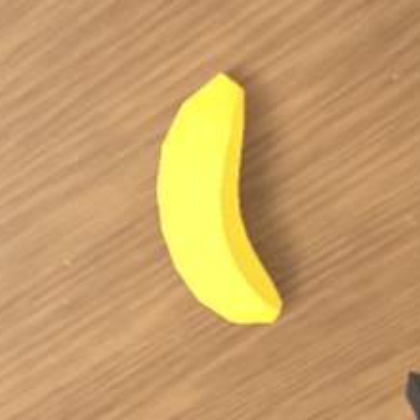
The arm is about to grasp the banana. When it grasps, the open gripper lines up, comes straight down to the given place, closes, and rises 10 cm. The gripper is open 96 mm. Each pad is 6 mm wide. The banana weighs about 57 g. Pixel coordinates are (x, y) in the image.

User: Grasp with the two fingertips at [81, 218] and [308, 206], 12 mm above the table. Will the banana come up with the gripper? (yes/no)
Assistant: yes
